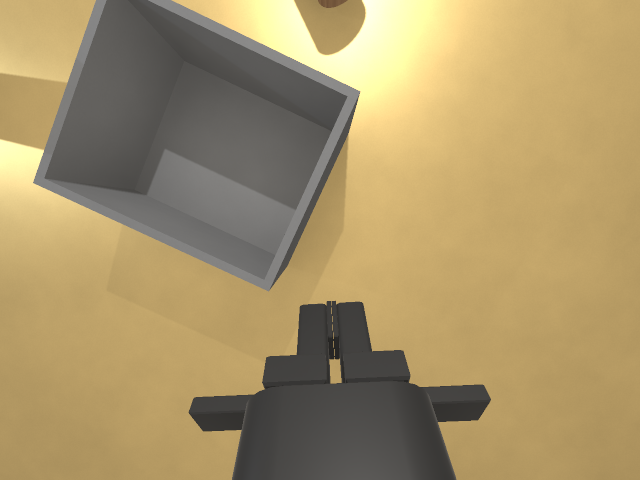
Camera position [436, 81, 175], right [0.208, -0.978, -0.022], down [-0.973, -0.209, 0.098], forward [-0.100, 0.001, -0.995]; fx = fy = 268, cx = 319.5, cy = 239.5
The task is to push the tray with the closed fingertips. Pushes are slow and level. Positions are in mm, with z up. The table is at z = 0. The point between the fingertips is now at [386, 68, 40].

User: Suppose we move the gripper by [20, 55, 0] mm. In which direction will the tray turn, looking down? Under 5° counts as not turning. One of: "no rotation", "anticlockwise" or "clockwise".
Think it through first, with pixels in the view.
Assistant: The push goes from [331, 312] to [236, 254].
In the view, it goes mostly left.
The center of mass is at [223, 156]. Projected to the push's height, it's at [210, 149].
The push's line passes below the center of mass.
Pushing left, below the center of mass, turns it clockwise.
Answer: clockwise

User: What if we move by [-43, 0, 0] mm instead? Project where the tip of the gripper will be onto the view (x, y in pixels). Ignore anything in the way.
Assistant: [314, 387]

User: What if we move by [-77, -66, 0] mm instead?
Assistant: [419, 469]

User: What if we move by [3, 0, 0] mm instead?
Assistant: [332, 307]

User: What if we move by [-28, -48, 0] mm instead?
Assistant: [408, 380]
